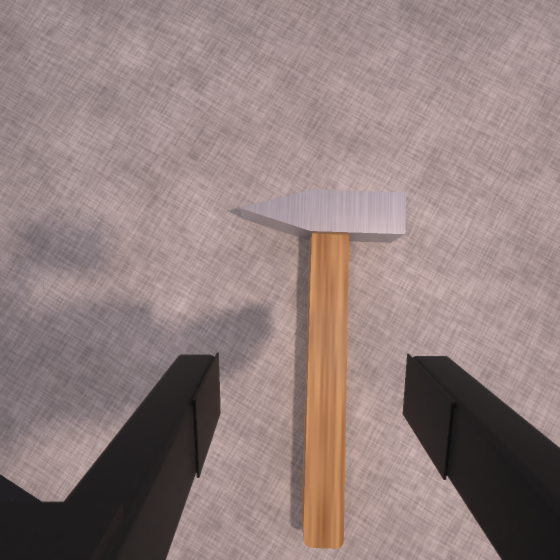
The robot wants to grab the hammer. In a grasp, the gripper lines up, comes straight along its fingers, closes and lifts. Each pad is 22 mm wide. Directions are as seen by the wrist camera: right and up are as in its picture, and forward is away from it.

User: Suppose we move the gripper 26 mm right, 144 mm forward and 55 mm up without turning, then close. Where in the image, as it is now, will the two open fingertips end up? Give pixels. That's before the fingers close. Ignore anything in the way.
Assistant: (286, 254) and (366, 254)

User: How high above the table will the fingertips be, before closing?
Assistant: 16 mm

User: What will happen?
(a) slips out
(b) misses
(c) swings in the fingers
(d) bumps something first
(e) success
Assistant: e

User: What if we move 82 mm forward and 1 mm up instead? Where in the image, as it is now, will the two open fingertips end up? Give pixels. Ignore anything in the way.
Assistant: (244, 338) and (350, 338)

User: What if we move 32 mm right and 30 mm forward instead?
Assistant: (305, 360) and (450, 361)

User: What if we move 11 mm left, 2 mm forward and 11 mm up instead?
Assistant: (188, 349) and (370, 350)

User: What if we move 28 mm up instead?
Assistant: (219, 302) and (404, 303)

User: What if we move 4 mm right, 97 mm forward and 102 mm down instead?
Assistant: (254, 494) and (352, 495)

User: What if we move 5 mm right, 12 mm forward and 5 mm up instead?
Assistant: (239, 360) and (405, 360)

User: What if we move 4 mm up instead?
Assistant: (219, 372) and (404, 373)

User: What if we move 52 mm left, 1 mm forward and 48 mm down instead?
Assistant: (70, 520) and (251, 522)
